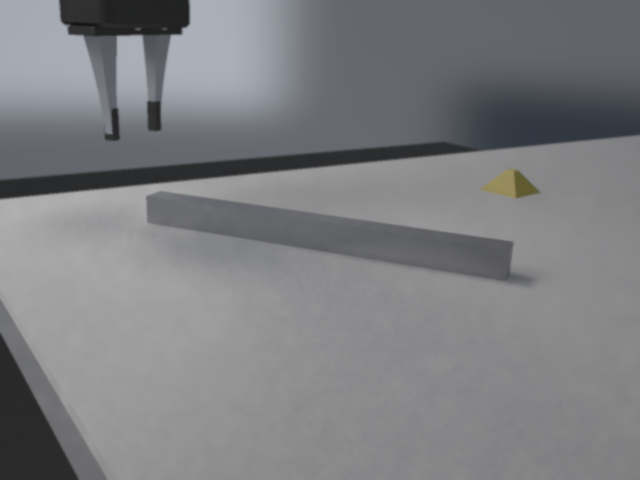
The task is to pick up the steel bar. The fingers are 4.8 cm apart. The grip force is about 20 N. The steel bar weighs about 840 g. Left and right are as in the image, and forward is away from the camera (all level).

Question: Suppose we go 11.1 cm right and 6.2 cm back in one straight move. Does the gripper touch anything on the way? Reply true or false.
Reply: false
